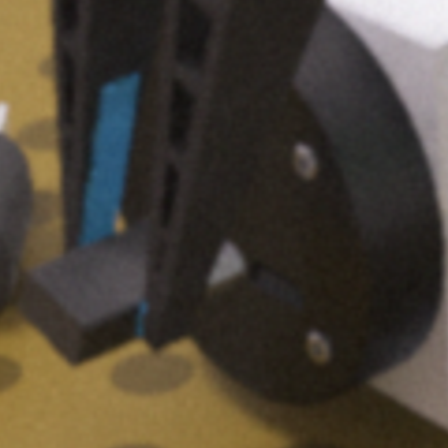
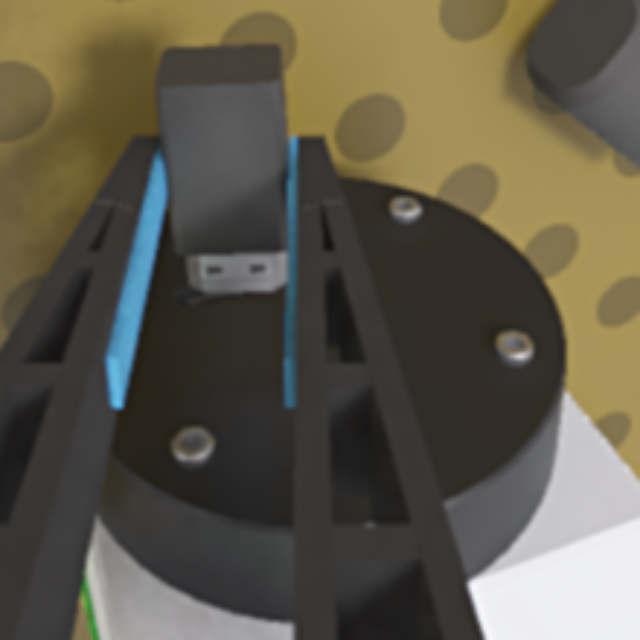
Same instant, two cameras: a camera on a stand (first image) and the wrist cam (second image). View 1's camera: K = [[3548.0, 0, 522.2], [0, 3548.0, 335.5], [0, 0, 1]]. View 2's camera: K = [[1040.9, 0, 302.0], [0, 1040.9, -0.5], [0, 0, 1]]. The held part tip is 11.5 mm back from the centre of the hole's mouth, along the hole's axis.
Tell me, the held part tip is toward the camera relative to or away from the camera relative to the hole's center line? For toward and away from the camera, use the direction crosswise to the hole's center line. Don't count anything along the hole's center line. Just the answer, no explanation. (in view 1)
Toward

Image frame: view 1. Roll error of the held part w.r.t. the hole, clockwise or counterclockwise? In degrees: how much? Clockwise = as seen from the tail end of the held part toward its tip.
Clockwise, 20.8 deg

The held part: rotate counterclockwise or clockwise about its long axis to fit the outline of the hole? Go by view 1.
Counterclockwise

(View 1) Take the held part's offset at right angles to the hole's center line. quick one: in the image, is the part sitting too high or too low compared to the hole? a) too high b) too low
a

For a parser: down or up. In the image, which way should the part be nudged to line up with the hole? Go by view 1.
down

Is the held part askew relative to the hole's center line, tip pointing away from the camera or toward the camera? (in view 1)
Away
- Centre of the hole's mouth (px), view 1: (275, 284)
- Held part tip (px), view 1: (219, 244)
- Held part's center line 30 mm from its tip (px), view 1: (79, 306)
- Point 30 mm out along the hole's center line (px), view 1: (136, 348)
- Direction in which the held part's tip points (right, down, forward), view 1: [0.71, -0.36, 0.60]
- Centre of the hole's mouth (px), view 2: (221, 289)
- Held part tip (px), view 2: (239, 281)
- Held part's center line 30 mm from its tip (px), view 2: (223, 104)
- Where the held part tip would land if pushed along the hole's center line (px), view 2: (242, 343)
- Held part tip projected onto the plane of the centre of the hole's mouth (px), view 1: (272, 221)

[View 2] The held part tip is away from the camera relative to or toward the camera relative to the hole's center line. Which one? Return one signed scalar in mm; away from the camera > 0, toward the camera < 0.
-12

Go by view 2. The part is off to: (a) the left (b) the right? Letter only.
b

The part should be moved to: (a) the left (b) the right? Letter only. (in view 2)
a
